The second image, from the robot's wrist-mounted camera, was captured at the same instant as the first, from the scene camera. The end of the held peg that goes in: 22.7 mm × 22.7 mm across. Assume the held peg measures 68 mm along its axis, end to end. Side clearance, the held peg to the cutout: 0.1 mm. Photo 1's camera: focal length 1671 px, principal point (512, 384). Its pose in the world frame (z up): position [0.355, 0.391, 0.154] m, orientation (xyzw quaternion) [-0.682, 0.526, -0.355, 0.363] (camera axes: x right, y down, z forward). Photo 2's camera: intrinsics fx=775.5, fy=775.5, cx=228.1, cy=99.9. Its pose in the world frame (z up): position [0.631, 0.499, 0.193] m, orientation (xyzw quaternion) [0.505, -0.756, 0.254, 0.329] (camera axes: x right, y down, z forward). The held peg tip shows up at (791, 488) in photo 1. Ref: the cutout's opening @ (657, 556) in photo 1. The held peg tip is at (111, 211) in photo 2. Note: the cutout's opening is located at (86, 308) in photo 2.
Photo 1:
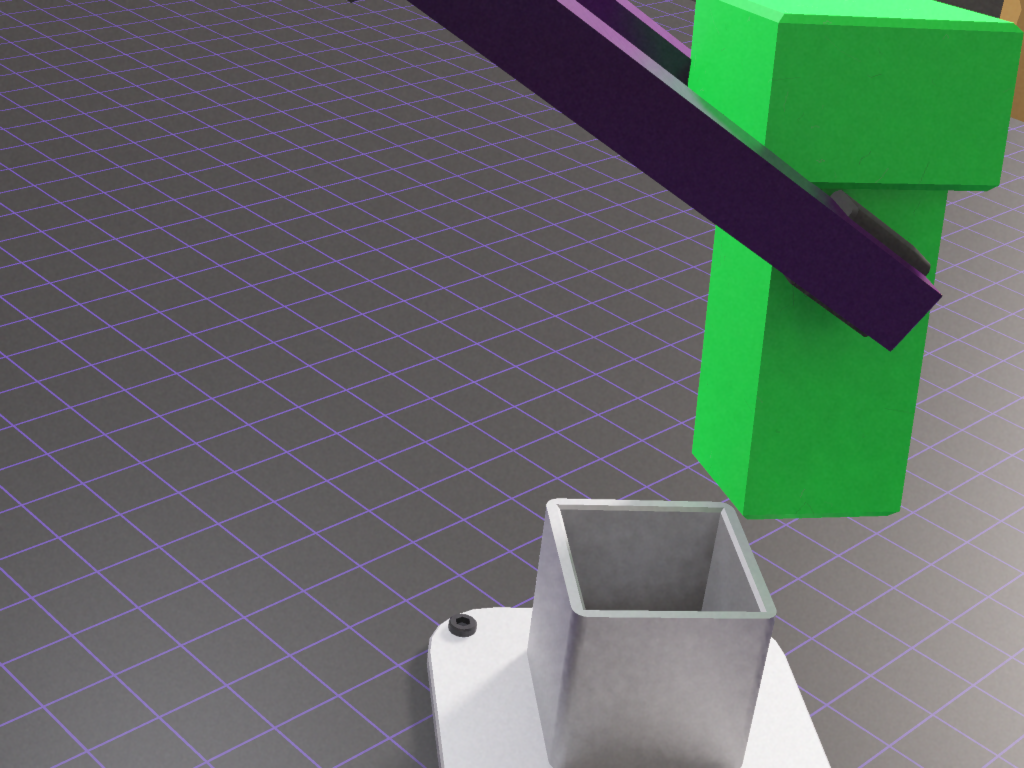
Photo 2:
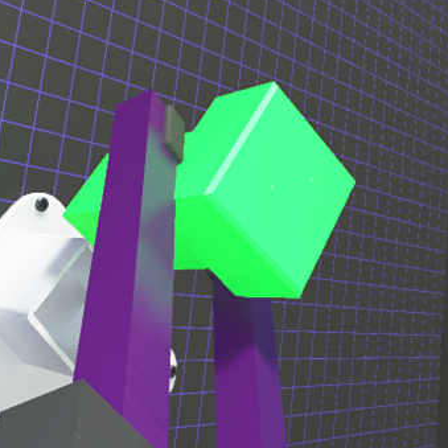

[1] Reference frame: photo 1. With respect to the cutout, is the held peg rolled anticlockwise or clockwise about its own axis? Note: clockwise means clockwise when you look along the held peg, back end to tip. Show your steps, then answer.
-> Across its tip, its midline runs from (723, 490) to (858, 487)
Matched to the cutout, that would run from (721, 488) to (859, 489)
So it's rolled about 4° anticlockwise
Answer: Anticlockwise

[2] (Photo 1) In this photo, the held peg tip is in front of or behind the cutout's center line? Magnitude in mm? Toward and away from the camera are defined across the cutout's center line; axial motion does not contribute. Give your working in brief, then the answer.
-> Photo 1: tip at (791, 488), cutout at (657, 556)
Photo 2: tip at (111, 211), cutout at (86, 308)
Let g be the gap along the axis, d the offset away from photo 1's camera, and s the offset to the right in photo 1
s ≈ 16.1 mm
In photo 1 it looks 12.8 mm out along the axis: 0.83 g + 0.56 d - 0.02 s = 12.8
In photo 2 it looks 0.8 mm out along the axis: 0.64 g - 0.49 d + 0.59 s = 0.8
Solving: g = 2.0 mm, d = 20.4 mm
Answer: 20.4 mm behind

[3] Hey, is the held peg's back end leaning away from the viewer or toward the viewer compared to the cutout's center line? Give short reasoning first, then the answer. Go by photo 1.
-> If it were straight, the held peg would be seen about 59° from end-on
It's seen about 68° from end-on
Its back end leans 68 - 59 = 9° away from the viewer, so its tip points toward the viewer
Answer: Away

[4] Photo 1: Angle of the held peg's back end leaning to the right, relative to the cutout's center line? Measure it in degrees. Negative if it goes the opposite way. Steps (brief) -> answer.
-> Tip at (791, 488)
50 mm back along its center line: (835, 139)
If it were straight, that would be at (863, 160)
The difference has a component of 29.6 px to the left
At about 7.81 px/mm, that's 29.6 / 7.81 = 3.8 mm
Its back end leans asin(3.8 / 50) = 4° that way, so its tip points to the right
Answer: -4
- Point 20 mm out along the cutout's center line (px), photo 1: (680, 427)
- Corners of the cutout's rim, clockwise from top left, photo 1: (560, 506), (721, 509), (761, 609), (586, 607)
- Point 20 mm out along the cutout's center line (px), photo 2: (137, 318)
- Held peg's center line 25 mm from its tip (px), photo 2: (166, 203)
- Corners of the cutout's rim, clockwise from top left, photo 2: (89, 246), (132, 302), (83, 372), (34, 315)
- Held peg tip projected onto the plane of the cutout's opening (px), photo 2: (106, 210)
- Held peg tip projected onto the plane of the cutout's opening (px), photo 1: (788, 500)

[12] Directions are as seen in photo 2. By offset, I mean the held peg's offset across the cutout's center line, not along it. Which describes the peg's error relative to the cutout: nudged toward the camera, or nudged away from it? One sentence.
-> It's nudged away from the camera.
